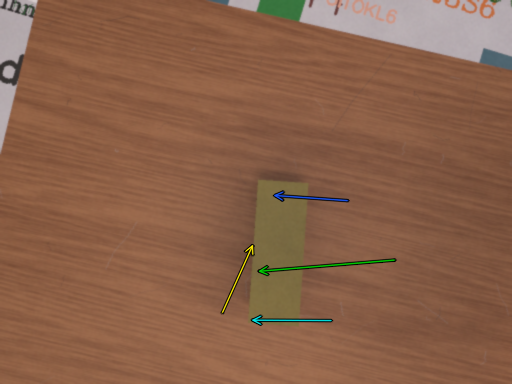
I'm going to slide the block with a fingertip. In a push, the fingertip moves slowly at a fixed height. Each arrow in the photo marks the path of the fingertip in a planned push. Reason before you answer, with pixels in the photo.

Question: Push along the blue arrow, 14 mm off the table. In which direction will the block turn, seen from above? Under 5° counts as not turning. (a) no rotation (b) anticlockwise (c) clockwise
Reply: Center of mass: [277, 249]
Path: [347, 200] to [274, 195]
Looking along the push, its line passes 28 mm right of the center of mass.
Pushing on the right turns it counterclockwise.
Answer: b
